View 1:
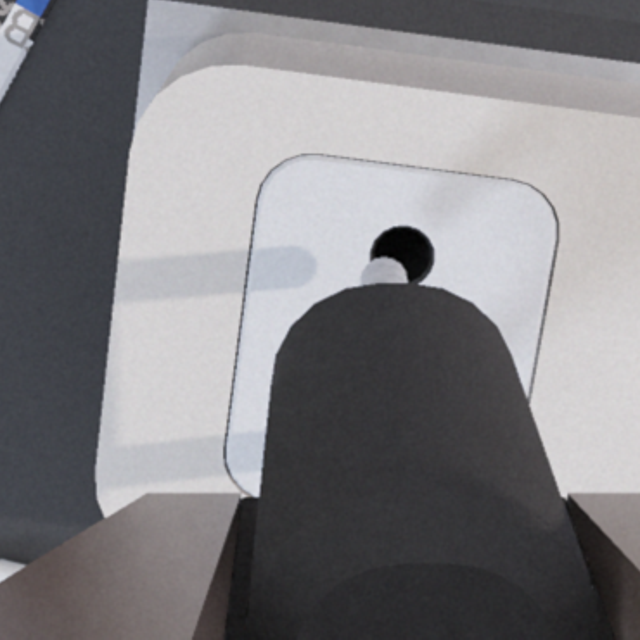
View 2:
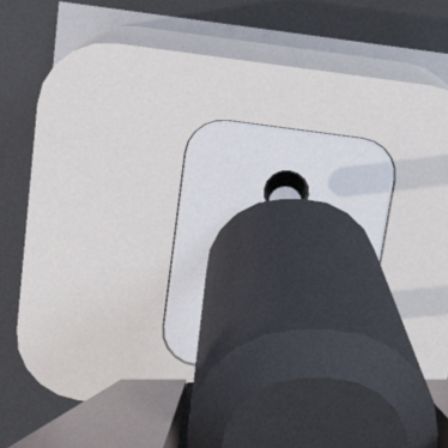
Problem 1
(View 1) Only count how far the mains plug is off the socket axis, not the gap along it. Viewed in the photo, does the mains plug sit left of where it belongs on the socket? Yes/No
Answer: Yes

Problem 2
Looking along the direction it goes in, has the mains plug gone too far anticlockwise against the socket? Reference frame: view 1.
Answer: Yes

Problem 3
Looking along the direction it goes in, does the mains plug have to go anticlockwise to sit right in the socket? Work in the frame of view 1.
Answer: No
